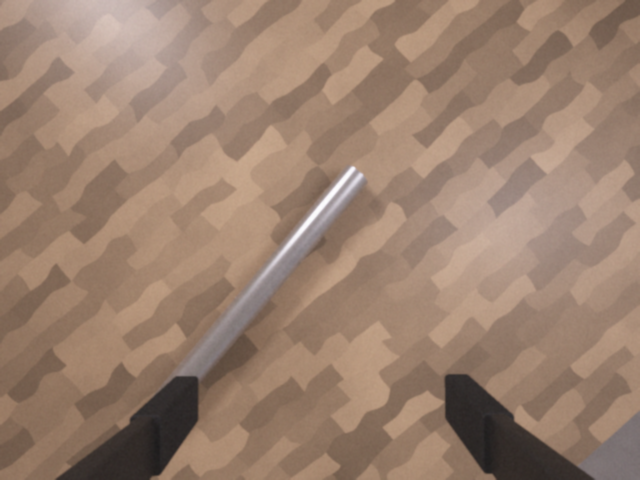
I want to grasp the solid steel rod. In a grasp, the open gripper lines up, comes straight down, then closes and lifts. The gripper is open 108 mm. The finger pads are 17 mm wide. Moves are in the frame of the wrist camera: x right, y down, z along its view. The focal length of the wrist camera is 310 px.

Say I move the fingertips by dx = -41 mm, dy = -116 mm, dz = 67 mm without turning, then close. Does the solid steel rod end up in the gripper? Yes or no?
No

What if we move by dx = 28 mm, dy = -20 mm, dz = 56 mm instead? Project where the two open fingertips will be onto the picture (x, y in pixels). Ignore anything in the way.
[279, 321] and [453, 319]

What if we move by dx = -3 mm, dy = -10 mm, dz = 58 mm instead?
[230, 335] and [403, 334]
